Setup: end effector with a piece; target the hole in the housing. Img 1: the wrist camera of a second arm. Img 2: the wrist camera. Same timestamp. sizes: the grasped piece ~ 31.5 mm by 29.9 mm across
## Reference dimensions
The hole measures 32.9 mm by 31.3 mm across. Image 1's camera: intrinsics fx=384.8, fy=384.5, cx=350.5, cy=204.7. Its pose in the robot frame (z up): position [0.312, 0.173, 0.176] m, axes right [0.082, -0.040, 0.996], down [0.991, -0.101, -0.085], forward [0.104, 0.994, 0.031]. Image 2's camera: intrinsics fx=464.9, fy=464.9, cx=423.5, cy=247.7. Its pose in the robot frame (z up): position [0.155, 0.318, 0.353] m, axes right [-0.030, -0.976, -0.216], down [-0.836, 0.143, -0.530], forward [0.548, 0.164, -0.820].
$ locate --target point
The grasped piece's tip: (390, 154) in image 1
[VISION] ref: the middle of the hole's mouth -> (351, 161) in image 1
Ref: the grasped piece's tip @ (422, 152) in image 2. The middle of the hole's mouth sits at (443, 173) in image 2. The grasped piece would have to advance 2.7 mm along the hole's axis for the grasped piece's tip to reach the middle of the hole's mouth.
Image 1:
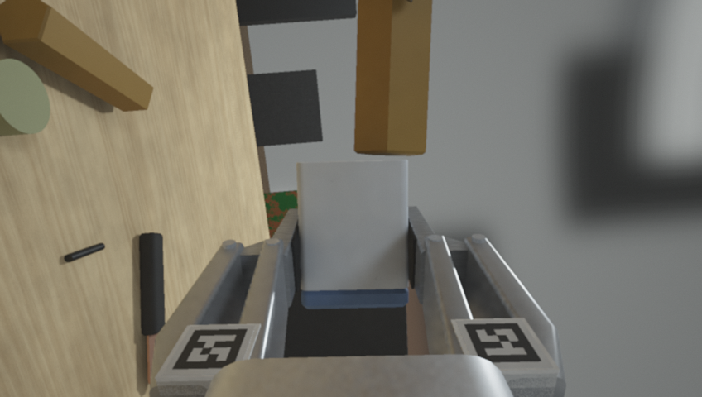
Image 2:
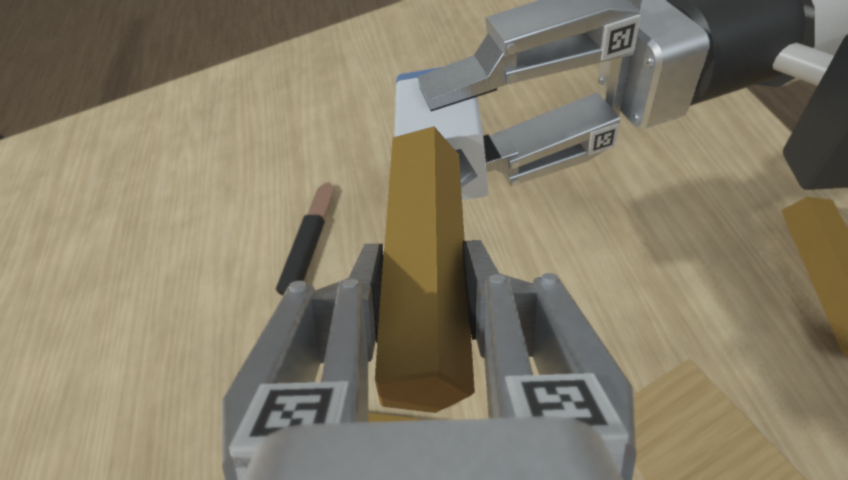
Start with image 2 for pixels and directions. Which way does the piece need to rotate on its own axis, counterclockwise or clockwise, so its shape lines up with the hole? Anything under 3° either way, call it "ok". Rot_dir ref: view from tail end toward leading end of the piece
Clockwise

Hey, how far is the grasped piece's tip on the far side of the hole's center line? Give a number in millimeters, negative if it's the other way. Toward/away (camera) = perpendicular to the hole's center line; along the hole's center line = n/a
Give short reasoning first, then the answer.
Image 2: leading end at (422, 152), hole at (443, 173)
Image 1: leading end at (390, 154), hole at (351, 161)
Let g be the gap along the axis, d the offset away from image 2's camera, and s the offset to the right in image 2
s ≈ -9.5 mm
In image 2 it looks -9.9 mm out along the axis: 0.7 g + 0.71 d + 0.02 s = -9.9
In image 1 it looks 2.6 mm out along the axis: 1.0 g + 0.01 s = 2.6
Solving: g = 2.7 mm, d = -16.3 mm
Answer: -16.3

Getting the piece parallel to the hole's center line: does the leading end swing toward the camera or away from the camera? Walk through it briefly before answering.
If it were straight, the piece would be seen about 42° from end-on
It's seen about 39° from end-on
Its tail end leans 42 - 39 = 3° toward the camera, so its leading end points away from the camera
Answer: Toward

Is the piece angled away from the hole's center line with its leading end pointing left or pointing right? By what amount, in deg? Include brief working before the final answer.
Leading end at (422, 152)
50 mm back along its center line: (422, 235)
If it were straight, that would be at (424, 238)
The difference has a component of 2.4 px left
At about 2.53 px/mm, that's 2.4 / 2.53 = 0.9 mm
Its tail end leans asin(0.9 / 50) = 1° that way, so its leading end points right
Answer: Right, 1°

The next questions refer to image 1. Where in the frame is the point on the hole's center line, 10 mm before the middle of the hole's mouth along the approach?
(351, 138)

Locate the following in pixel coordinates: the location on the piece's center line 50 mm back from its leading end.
(394, 40)

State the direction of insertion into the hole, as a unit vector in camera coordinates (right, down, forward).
[0.02, 0.99, 0.10]

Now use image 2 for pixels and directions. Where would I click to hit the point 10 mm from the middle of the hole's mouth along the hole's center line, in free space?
(444, 188)

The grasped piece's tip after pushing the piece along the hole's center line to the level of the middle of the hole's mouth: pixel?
(422, 148)

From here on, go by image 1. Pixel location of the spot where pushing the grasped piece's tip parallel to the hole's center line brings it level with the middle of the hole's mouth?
(390, 160)

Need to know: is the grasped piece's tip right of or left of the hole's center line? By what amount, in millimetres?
Right, 16.9 mm

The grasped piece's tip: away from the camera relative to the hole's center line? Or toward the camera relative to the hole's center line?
Away

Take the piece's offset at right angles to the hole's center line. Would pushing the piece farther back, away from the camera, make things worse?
Yes
